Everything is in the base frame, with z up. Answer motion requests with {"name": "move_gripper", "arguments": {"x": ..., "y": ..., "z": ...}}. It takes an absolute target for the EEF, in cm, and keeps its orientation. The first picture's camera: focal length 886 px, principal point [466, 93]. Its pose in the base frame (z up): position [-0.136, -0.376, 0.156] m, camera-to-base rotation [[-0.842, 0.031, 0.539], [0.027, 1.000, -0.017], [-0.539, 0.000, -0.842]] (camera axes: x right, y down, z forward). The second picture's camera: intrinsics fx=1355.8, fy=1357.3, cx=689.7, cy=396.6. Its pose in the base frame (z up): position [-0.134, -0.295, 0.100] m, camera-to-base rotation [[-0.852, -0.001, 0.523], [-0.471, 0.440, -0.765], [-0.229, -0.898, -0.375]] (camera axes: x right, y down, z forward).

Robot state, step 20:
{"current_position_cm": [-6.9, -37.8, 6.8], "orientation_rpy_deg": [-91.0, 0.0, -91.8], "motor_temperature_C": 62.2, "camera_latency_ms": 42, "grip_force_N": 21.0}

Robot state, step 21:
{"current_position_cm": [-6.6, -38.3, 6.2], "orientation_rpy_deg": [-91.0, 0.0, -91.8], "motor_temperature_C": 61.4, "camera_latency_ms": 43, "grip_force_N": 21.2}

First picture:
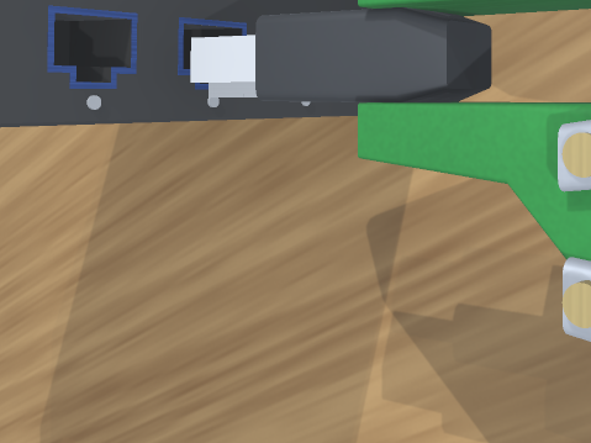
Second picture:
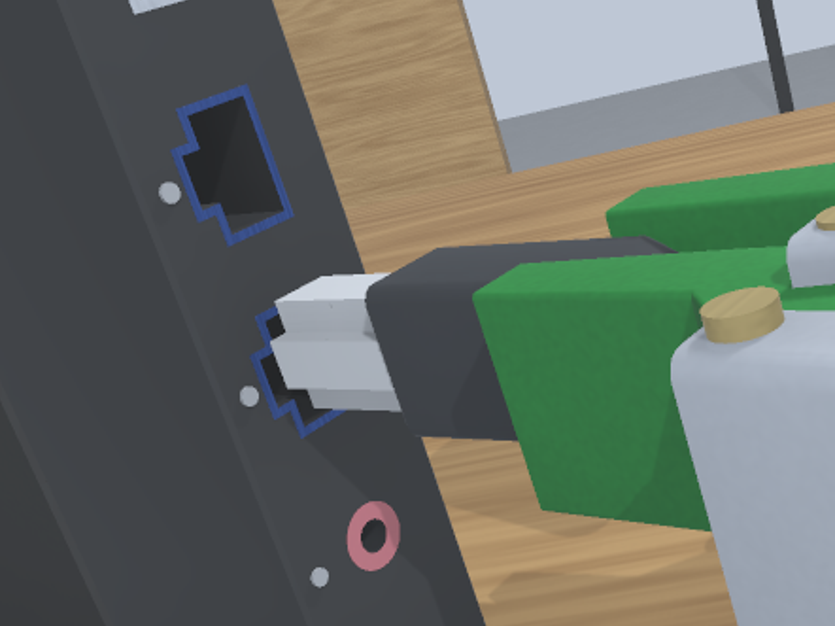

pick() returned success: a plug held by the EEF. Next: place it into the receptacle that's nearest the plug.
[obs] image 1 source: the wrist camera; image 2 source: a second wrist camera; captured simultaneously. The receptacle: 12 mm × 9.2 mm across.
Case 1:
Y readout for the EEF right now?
-38.3

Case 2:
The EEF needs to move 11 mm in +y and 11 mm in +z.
{"name": "move_gripper", "arguments": {"x": -6.6, "y": -37.2, "z": 7.3}}

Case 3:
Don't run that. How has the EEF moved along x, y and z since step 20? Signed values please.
[0.3, -0.5, -0.6]
